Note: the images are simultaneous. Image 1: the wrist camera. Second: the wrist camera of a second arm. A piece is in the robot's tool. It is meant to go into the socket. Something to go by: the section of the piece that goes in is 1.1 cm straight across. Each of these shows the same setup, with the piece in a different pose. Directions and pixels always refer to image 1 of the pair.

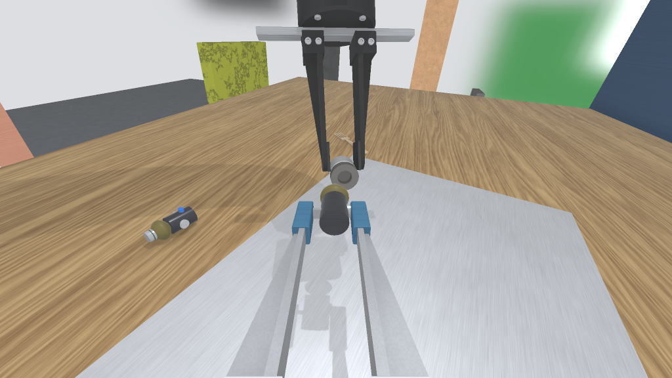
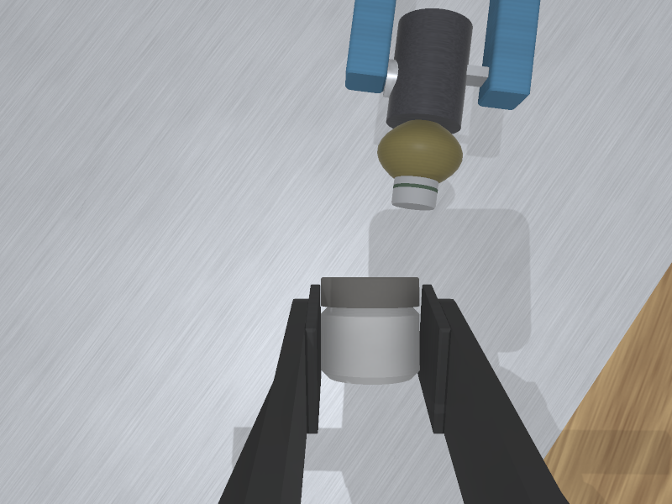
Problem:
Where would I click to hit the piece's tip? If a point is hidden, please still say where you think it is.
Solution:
(334, 189)
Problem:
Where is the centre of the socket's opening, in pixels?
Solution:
(345, 177)
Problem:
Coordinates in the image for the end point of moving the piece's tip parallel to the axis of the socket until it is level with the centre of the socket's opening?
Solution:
(332, 180)

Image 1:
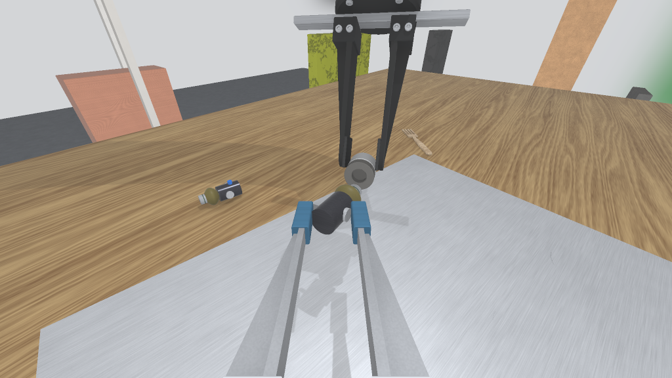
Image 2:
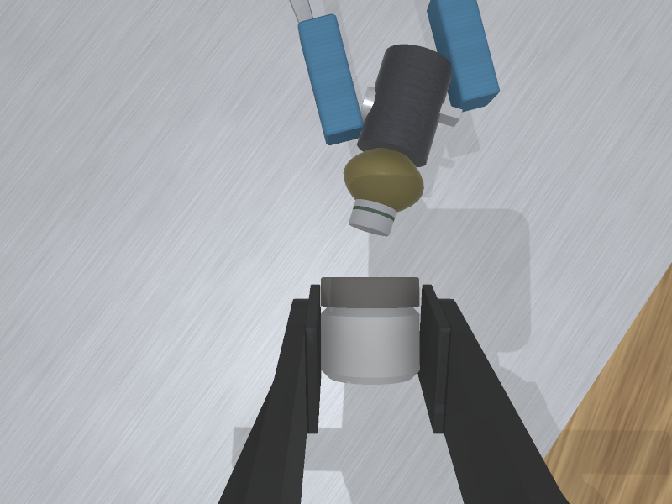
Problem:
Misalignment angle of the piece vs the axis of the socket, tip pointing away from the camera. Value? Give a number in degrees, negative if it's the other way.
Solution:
-6.6
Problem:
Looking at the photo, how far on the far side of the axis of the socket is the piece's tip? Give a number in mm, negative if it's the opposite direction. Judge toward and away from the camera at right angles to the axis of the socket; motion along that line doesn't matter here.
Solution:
6.0
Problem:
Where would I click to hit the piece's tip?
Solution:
(355, 190)
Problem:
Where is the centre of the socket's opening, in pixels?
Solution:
(358, 176)
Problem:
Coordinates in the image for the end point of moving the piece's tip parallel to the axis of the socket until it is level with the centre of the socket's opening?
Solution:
(358, 183)

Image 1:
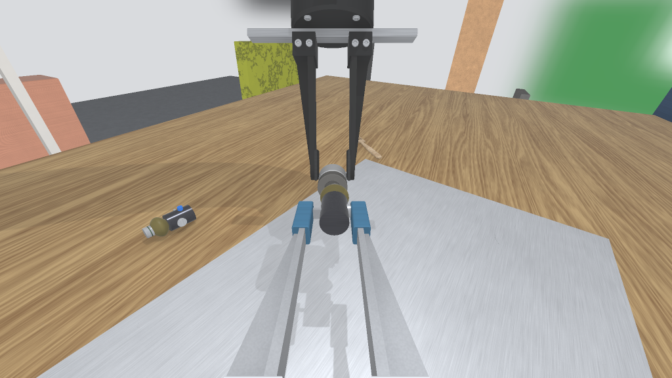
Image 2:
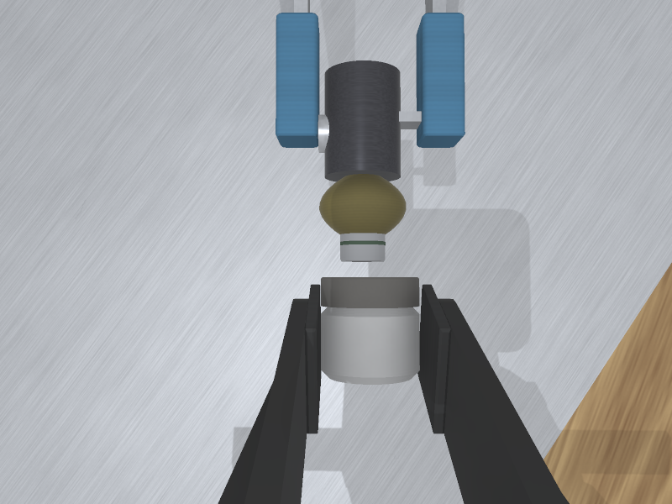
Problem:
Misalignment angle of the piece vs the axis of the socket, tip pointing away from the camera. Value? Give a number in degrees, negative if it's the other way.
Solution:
0.0
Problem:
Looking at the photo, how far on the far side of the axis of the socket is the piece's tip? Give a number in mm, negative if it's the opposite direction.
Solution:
-0.8
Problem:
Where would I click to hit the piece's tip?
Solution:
(334, 189)
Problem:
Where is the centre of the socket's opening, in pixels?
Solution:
(332, 188)
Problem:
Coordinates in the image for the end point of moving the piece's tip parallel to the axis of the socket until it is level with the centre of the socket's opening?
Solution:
(334, 187)

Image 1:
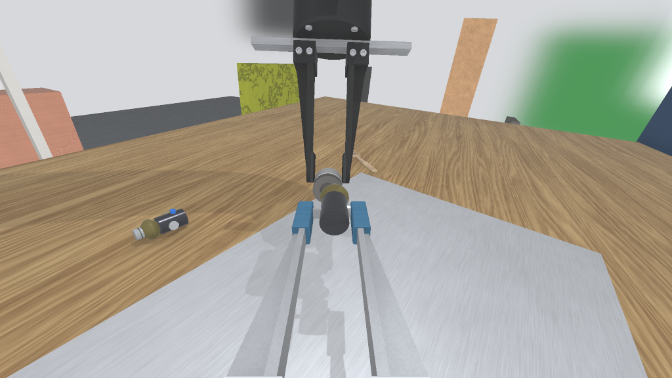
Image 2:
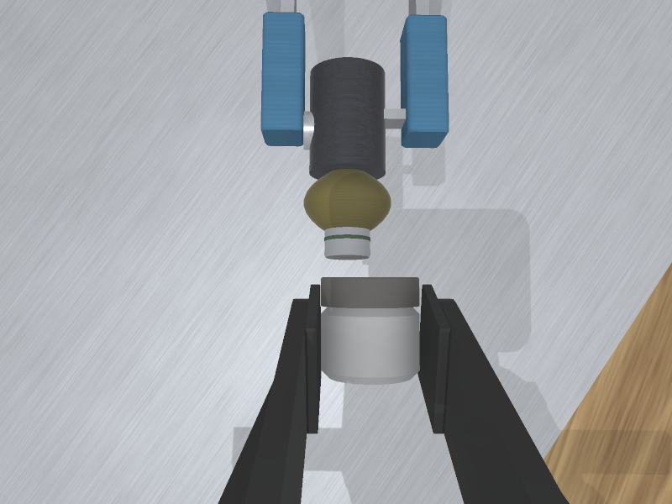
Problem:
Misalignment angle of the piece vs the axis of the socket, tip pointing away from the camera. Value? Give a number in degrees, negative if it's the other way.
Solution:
-4.7
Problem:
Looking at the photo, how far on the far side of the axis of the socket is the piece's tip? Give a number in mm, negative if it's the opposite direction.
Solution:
-2.8
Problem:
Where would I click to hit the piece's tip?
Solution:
(334, 189)
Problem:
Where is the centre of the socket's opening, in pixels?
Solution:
(327, 190)
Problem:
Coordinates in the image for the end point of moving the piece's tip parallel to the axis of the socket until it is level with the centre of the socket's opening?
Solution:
(334, 187)

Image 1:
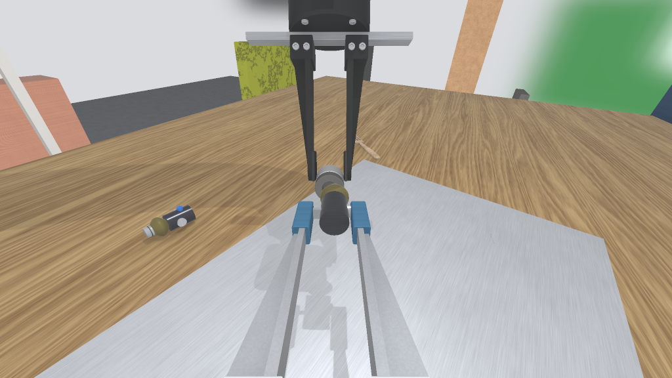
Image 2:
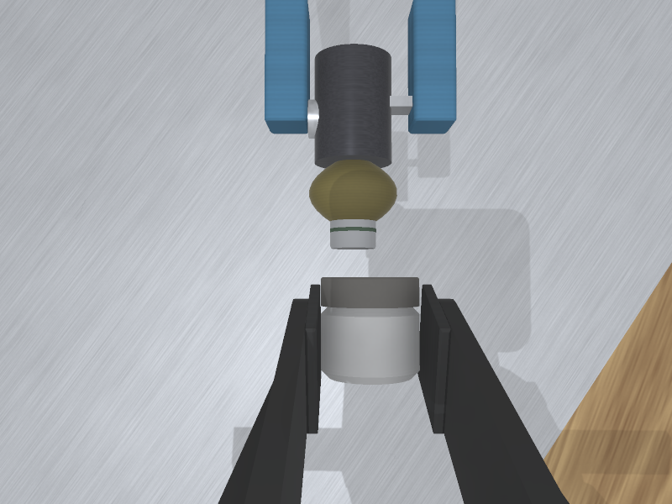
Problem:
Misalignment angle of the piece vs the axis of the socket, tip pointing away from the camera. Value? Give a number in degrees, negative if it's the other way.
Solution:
0.0
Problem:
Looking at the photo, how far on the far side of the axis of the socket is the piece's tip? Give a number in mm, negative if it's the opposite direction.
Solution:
-2.9
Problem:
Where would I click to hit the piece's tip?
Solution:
(334, 189)
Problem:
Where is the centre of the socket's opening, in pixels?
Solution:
(329, 188)
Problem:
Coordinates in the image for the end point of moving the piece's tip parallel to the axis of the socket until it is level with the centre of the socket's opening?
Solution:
(334, 185)

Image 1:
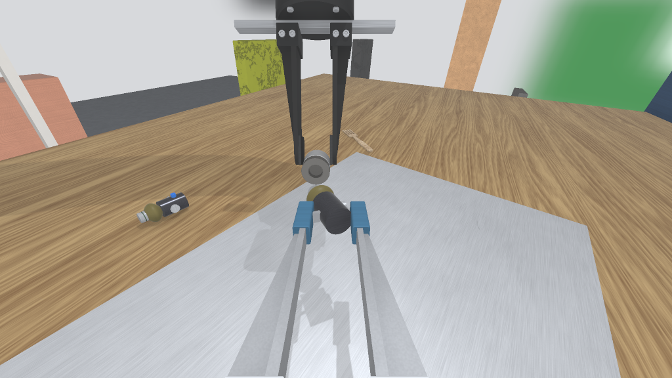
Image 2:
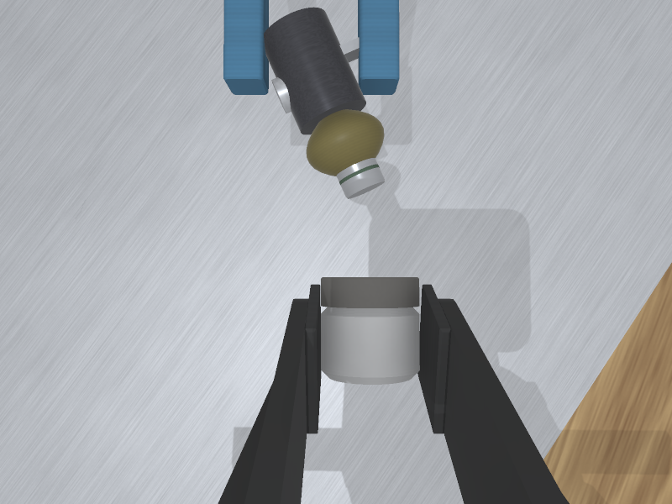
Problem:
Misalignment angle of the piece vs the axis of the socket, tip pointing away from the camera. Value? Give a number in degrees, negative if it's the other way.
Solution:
5.5
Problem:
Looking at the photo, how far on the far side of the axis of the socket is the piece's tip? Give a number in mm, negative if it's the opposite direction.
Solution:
6.5
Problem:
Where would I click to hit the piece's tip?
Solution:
(314, 191)
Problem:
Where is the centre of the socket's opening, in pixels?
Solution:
(315, 171)
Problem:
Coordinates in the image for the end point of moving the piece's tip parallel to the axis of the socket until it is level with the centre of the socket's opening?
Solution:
(316, 179)
